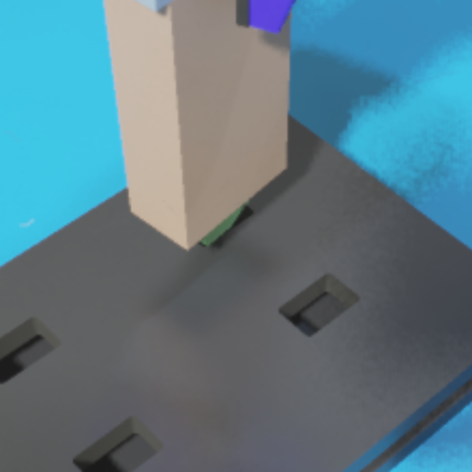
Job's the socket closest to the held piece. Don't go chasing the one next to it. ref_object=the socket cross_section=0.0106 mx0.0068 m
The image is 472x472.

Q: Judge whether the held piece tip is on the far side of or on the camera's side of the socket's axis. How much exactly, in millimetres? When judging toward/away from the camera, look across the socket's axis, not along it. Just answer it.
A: camera's side, 4 mm

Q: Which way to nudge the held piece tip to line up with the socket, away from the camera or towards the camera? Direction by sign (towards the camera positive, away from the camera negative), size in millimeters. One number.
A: -4

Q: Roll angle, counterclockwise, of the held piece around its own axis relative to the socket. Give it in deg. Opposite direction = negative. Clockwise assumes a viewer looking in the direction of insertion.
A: 6

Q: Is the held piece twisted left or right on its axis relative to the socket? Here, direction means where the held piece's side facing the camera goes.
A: right
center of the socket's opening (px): [215, 217]
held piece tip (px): [211, 230]
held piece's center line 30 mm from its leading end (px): [204, 72]
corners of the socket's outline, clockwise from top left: [174, 223], [226, 188], [256, 212], [203, 248]
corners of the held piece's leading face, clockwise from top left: [190, 234], [215, 214], [232, 225], [207, 246]
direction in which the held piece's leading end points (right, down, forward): [0.01, 0.58, 0.82]
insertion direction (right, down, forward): [0.01, 0.58, 0.82]
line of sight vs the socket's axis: 42°
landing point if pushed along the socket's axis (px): [211, 239]
